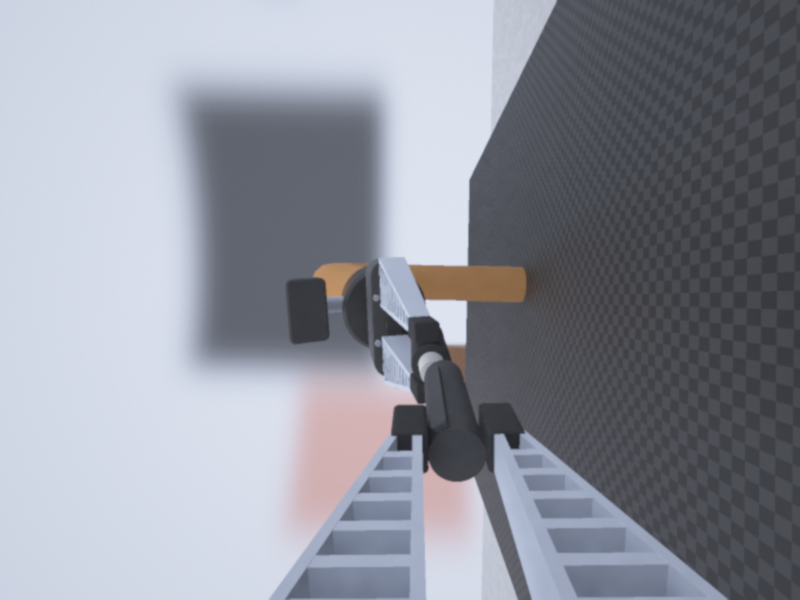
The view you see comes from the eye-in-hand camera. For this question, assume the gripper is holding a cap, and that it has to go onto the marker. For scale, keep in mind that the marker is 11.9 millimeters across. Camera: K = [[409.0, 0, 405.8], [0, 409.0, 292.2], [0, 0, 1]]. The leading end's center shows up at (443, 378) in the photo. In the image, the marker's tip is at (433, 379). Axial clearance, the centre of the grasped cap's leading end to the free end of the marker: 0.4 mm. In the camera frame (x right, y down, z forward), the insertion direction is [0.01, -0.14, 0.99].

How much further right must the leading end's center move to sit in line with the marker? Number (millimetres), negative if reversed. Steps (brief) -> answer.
Leading end at (443, 378), marker at (433, 379)
Gap along the axis ≈ 0.4 mm
Pushed straight on, it lands at (443, 377)
Its miss has a component of 9.6 px right
Scale that way ≈ 2.43 px/mm
Offset = 9.6 / 2.43 = 4.0 mm
=> -4.0
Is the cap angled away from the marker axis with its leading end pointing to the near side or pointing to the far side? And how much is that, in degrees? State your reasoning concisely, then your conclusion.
If it were straight, the cap would be seen about 20° from end-on
It's seen about 22° from end-on
Its tail end leans 22 - 20 = 2° to the far side, so its leading end points to the near side
=> Near side, 2°
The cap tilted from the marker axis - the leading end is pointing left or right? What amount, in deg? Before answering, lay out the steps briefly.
Leading end at (443, 378)
50 mm back along its center line: (454, 442)
If it were straight, that would be at (456, 437)
The difference has a component of 3.0 px left
At about 3.45 px/mm, that's 3.0 / 3.45 = 0.9 mm
Its tail end leans asin(0.9 / 50) = 1° that way, so its leading end points right
=> Right, 1°
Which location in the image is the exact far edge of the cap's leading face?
(446, 395)
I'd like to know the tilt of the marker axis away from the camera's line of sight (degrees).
20°
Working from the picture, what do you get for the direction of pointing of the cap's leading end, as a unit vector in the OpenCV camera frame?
[0.02, -0.17, 0.99]
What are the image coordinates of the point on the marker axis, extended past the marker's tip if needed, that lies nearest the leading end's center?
(433, 380)
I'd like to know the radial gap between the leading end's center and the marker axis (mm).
4.0 mm
